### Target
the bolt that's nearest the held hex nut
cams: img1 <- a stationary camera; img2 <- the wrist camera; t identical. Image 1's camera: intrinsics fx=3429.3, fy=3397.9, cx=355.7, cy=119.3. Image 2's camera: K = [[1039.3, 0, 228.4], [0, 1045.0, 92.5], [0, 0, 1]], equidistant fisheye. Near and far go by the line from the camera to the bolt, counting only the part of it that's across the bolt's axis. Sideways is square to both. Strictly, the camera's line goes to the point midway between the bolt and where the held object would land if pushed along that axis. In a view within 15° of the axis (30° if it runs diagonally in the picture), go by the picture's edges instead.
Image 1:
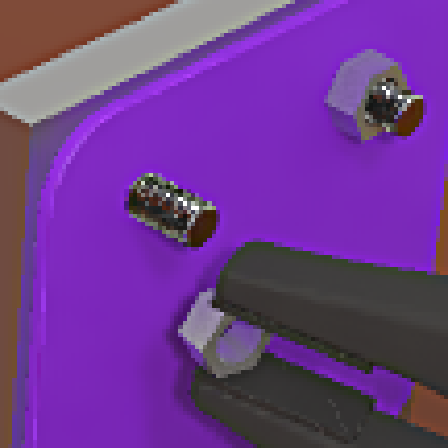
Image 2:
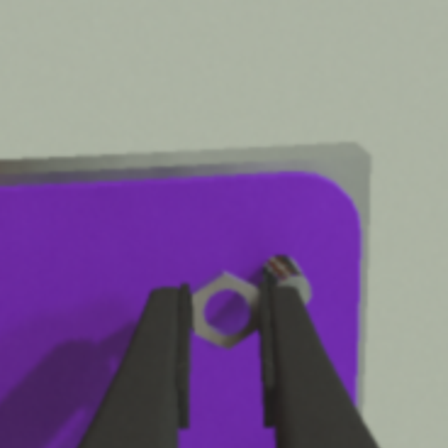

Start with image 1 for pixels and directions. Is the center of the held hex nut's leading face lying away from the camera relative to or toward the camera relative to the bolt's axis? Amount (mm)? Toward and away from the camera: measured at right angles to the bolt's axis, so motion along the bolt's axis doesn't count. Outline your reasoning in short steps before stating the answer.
Image 1: leading end at (215, 318), bolt at (203, 227)
Image 2: leading end at (222, 306), bolt at (292, 294)
Let g be the gap along the axis, d the offset away from image 1's camera, and s the offset downward in image 1
s ≈ 8.9 mm
In image 1 it looks 6.5 mm out along the axis: 0.85 g + 0.53 d - 0.01 s = 6.5
In image 2 it looks -9.9 mm across the axis (right is positive): -0.93 d - 0.38 s = -9.9
Solving: g = 3.4 mm, d = 7.0 mm
Answer: away, 7.0 mm
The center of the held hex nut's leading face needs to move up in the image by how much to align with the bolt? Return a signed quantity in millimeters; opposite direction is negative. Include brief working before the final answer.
Leading end at (215, 318), bolt at (203, 227)
Gap along the axis ≈ 3.2 mm
Pushed straight on, it lands at (194, 307)
Its miss has a component of 74.3 px down in the image
Scale that way ≈ 8.33 px/mm
Offset = 74.3 / 8.33 = 8.9 mm
Answer: 8.9
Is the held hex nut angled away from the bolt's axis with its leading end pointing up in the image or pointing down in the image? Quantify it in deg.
up, 9°
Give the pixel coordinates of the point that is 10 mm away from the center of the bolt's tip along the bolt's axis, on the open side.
(267, 261)
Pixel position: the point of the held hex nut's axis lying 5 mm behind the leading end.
(239, 339)
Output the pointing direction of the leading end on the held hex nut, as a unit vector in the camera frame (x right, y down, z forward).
[-0.60, -0.46, 0.65]
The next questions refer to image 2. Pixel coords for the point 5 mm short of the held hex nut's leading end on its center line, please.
(226, 312)
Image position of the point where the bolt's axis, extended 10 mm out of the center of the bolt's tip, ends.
(307, 319)
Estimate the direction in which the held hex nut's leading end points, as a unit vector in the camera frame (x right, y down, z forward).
[-0.14, 0.03, 0.99]
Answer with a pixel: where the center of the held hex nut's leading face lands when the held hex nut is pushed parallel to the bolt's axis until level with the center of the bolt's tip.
(218, 298)
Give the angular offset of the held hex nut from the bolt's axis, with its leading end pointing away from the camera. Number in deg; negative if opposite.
12
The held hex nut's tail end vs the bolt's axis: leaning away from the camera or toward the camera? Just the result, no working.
toward
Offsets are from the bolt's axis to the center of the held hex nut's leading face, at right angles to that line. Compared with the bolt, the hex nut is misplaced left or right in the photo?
Left
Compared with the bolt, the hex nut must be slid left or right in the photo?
Right
